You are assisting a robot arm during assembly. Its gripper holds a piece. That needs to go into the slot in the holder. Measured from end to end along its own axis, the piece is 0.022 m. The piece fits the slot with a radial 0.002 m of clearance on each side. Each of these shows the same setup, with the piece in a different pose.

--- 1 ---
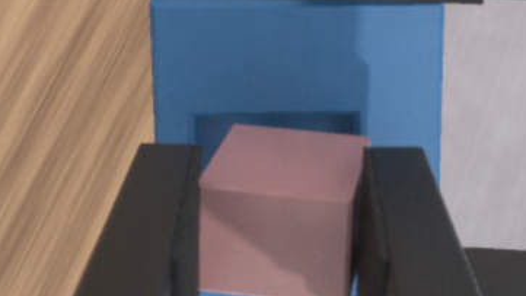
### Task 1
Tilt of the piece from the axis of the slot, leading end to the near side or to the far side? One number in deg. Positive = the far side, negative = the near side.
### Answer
+1
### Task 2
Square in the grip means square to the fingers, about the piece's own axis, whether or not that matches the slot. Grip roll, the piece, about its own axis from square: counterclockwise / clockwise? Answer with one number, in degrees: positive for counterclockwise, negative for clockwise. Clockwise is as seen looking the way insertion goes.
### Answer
0
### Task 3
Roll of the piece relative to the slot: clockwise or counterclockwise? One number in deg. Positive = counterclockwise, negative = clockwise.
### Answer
-2
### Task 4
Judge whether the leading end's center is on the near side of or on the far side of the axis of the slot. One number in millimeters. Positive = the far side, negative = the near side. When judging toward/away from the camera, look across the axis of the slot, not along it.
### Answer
-1.7
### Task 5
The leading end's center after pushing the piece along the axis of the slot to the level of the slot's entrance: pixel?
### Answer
(300, 167)

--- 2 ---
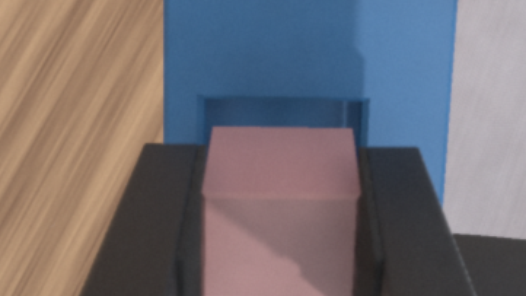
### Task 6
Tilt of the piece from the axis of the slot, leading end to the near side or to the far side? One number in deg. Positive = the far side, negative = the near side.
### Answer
0
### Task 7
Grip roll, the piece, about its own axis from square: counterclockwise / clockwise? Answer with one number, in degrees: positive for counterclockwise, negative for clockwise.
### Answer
0
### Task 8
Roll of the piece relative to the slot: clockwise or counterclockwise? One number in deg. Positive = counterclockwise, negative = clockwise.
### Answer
0
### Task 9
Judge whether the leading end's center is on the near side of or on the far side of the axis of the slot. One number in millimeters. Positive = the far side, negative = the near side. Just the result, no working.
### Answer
0.0
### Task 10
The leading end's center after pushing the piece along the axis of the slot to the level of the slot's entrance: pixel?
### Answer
(281, 161)

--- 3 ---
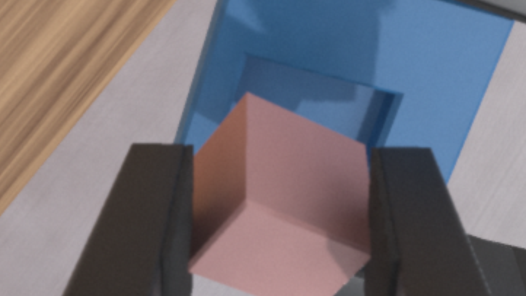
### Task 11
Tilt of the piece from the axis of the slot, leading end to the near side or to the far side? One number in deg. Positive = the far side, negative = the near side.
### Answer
-13
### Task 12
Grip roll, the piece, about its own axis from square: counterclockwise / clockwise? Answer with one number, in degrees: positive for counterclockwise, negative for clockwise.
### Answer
-32
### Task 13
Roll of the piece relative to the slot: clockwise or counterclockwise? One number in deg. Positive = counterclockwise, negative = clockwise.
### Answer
-16
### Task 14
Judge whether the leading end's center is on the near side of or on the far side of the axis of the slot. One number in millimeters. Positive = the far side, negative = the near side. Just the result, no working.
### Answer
-2.6
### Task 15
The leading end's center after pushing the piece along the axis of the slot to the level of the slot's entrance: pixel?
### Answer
(278, 118)

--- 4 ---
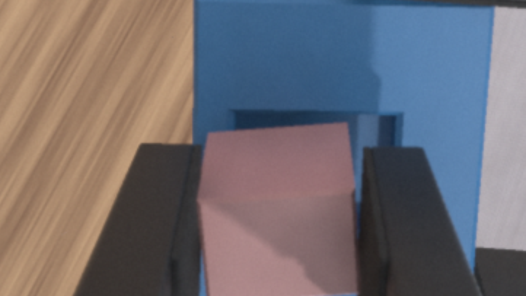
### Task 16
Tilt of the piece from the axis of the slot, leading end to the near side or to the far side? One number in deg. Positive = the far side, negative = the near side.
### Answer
0
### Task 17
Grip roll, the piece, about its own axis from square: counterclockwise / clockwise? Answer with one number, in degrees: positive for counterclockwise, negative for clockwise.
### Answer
+6
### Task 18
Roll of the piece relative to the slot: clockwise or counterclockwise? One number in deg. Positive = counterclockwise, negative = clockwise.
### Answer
+6
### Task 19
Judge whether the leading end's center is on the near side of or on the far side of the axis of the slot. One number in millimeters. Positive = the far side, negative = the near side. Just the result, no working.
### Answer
-0.6
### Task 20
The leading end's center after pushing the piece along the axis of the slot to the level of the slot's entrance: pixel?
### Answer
(281, 173)

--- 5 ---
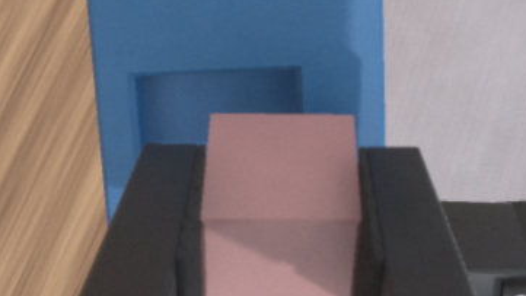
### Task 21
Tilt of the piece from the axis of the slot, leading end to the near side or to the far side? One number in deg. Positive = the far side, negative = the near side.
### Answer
-18
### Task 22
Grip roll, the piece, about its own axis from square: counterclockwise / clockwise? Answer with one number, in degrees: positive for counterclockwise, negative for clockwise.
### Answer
0
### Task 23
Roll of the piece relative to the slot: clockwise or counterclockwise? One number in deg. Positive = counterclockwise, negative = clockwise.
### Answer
-4
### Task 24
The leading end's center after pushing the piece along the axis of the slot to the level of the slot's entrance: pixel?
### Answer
(281, 135)

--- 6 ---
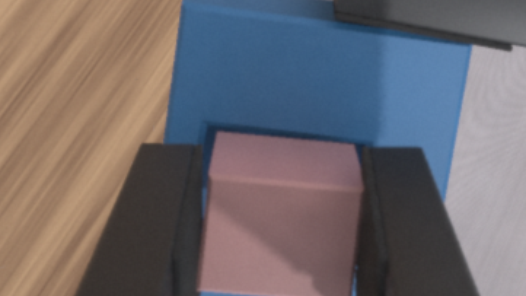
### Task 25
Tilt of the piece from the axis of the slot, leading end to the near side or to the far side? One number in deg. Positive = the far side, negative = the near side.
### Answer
+5
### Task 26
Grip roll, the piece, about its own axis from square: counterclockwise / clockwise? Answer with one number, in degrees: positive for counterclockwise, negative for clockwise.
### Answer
-5
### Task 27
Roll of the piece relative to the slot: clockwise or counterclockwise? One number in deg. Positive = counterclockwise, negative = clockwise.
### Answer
+2
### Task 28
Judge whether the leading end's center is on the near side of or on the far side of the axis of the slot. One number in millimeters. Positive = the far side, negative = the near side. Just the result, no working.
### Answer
-2.1
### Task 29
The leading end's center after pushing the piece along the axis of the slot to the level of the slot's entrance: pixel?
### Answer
(280, 185)

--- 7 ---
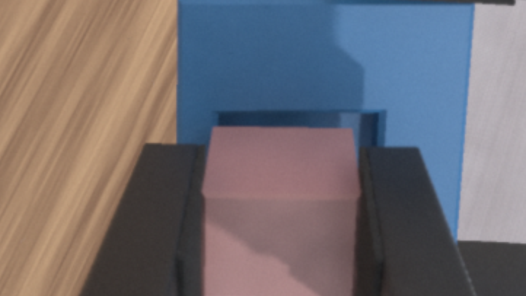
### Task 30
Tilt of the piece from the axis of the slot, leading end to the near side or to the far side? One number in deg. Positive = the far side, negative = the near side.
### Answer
+1
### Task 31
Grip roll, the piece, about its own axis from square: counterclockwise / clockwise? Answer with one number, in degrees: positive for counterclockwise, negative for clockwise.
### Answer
0
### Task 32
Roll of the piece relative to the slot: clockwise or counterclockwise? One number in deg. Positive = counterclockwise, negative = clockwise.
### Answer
0
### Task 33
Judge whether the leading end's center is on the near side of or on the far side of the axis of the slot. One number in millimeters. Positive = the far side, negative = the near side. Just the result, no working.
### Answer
-1.3
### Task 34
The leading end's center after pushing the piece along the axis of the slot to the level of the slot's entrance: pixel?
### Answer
(281, 170)
